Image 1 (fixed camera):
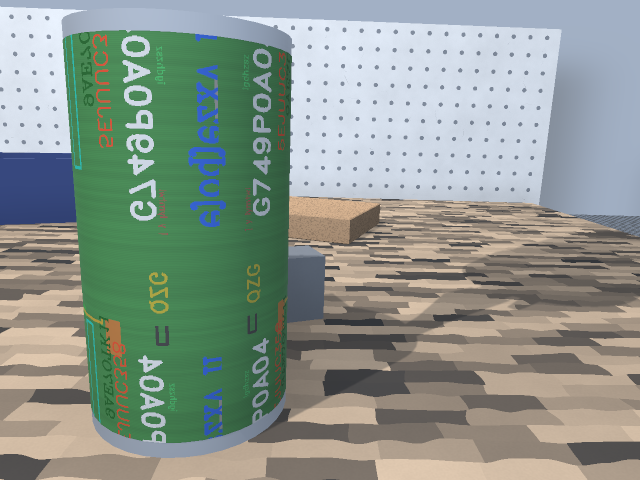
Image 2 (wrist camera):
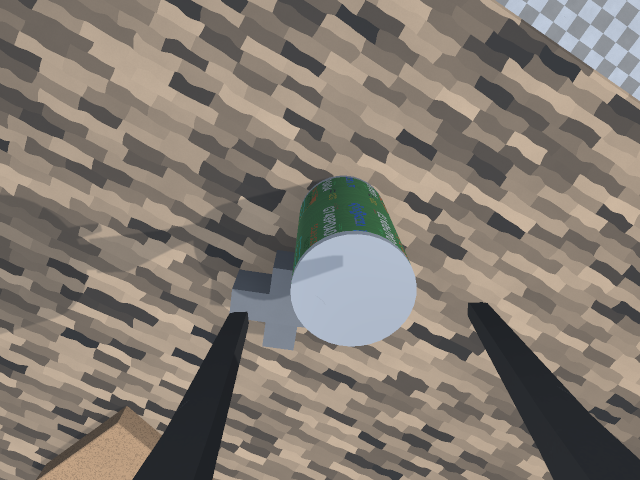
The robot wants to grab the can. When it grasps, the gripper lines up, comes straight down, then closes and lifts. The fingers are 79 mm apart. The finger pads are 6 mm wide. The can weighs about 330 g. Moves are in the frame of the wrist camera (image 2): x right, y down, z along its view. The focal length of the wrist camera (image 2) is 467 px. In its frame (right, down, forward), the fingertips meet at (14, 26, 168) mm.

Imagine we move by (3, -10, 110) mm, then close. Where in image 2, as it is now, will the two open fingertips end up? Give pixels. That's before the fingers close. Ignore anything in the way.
(281, 270) and (414, 264)

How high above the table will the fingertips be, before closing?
86 mm

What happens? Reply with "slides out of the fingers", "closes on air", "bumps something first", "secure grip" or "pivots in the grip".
secure grip
